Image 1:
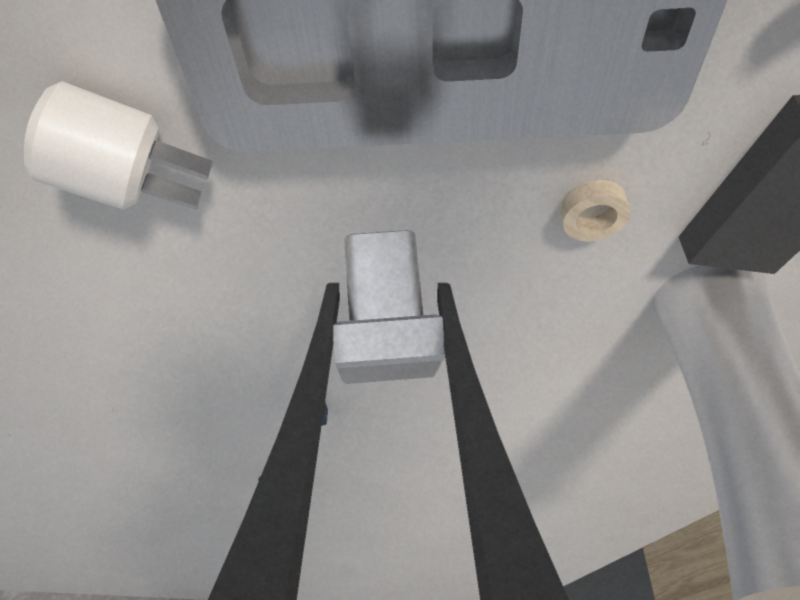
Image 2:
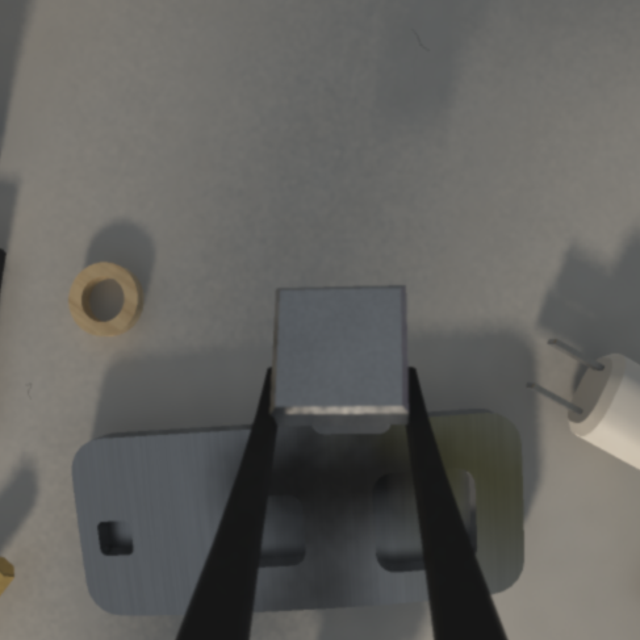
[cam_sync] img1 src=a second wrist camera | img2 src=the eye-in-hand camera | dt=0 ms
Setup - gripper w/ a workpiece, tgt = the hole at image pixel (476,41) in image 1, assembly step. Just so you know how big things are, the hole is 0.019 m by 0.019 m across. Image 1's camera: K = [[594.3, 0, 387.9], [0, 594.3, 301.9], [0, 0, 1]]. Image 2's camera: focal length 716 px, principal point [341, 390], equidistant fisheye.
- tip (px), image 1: [379, 245]
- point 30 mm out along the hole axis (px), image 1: [488, 127]
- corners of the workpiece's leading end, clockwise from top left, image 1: [343, 233], [415, 228], [412, 255], [347, 259]
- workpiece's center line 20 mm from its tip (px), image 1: [386, 324]
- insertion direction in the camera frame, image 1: [0.01, -0.80, 0.60]
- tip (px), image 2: [351, 396]
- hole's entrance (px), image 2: [267, 532]
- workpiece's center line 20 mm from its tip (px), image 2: [344, 366]
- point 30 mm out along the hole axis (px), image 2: [254, 567]
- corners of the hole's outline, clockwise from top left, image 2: [227, 498], [300, 494], [306, 565], [234, 568]
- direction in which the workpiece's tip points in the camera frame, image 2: [0.08, 0.28, 0.96]
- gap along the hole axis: 26.6 mm
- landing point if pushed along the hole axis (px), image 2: [348, 388]
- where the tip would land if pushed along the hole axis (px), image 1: [381, 171]
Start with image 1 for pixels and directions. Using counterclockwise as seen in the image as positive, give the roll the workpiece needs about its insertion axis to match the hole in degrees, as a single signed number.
4
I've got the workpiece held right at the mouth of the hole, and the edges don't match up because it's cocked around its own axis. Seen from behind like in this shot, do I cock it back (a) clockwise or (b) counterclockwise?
b
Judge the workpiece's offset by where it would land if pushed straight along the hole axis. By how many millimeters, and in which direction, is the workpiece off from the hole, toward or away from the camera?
35.2 mm away from the camera
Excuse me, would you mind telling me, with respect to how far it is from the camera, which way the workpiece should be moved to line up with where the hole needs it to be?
Nearer the camera
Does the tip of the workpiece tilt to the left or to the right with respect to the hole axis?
left
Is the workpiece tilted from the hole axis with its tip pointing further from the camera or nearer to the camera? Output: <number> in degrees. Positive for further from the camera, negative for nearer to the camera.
-20
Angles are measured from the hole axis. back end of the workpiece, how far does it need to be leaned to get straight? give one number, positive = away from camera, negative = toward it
-20°
